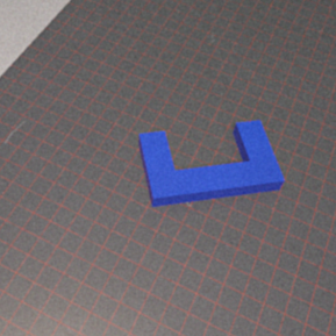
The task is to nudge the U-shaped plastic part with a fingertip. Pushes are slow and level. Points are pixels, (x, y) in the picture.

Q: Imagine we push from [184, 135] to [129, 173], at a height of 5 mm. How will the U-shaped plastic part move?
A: It slides, and turns counterclockwise by about 30° (seen from above).
